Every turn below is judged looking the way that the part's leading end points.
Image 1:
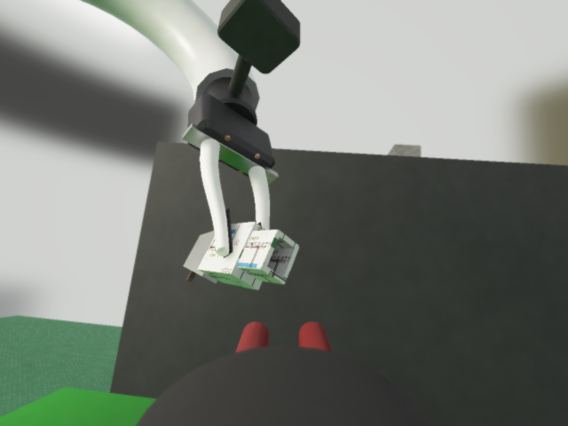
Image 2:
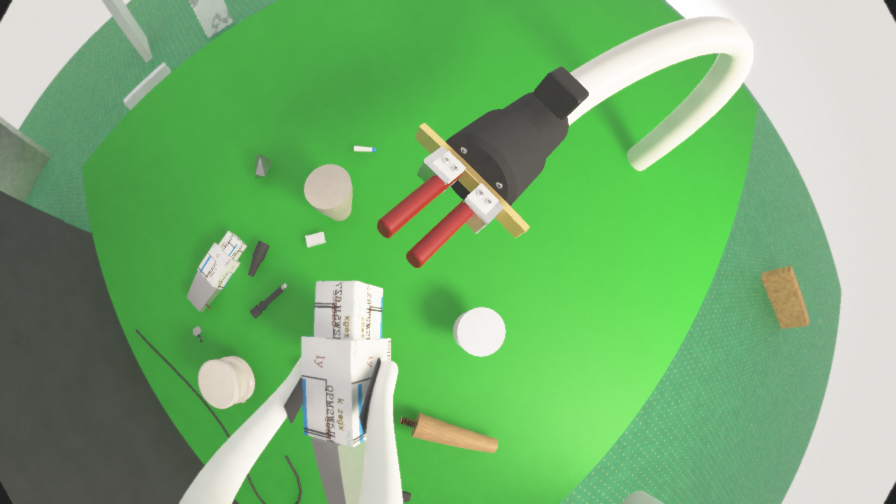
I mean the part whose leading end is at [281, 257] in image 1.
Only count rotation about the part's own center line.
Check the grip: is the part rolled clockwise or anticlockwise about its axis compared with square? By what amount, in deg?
13.3 degrees anticlockwise

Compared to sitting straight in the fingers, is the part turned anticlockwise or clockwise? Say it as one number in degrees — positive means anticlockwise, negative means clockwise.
13.3
